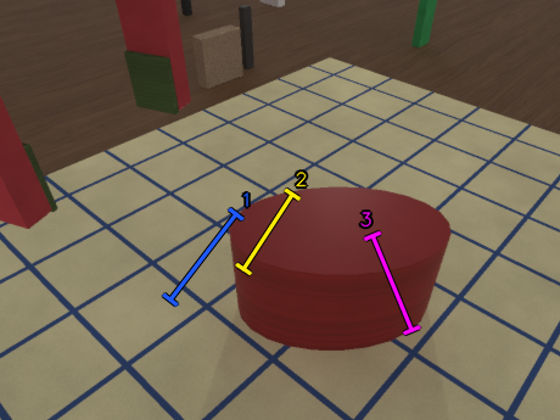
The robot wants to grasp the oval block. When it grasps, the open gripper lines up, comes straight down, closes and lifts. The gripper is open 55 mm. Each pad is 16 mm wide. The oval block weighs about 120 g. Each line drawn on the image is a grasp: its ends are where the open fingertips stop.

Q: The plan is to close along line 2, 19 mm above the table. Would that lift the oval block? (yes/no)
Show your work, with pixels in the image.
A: Open fingertips: (243, 269) and (292, 194)
Way in: a finger hits the oval block at (231, 223).
Answer: no
